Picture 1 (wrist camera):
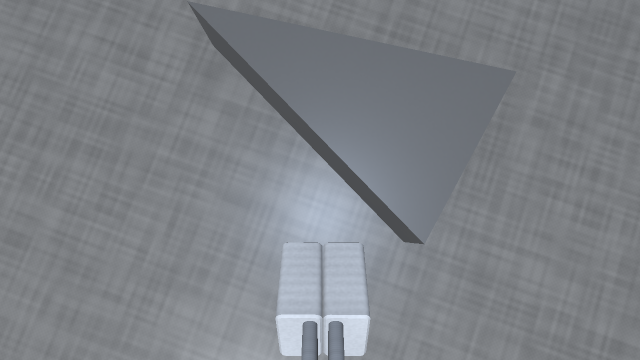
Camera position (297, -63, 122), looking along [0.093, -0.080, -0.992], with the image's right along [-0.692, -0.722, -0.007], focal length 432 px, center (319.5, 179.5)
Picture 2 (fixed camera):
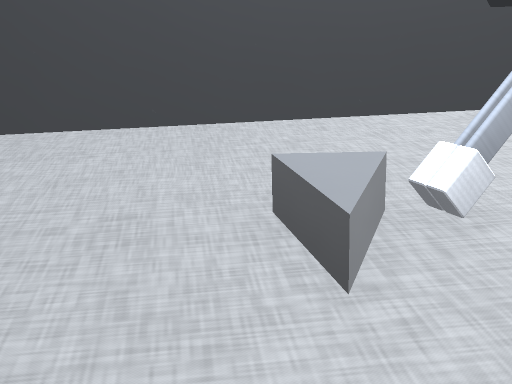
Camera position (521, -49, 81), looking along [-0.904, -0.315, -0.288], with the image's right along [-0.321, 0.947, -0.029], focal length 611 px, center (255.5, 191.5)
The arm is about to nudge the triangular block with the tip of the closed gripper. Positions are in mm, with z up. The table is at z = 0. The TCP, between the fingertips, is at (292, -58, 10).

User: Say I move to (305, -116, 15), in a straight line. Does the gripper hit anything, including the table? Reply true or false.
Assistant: true

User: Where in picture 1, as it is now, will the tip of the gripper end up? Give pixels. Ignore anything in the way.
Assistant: (450, 67)

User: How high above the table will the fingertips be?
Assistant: 15 mm

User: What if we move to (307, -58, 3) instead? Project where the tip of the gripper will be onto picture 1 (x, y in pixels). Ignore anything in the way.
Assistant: (283, 220)

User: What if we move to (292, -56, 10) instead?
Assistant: (317, 268)
